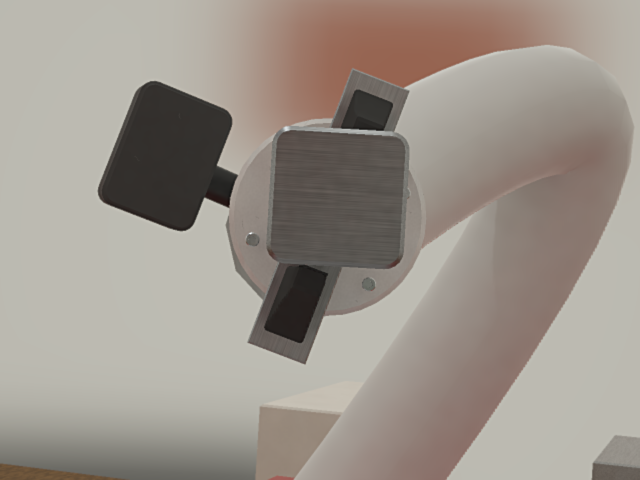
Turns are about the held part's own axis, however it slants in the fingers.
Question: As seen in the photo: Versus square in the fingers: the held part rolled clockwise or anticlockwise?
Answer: anticlockwise
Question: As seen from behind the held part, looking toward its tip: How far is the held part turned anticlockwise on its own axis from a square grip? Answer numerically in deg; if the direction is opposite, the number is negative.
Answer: -18
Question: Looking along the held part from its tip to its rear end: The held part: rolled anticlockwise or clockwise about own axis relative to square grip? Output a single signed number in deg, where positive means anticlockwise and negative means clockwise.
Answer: 18
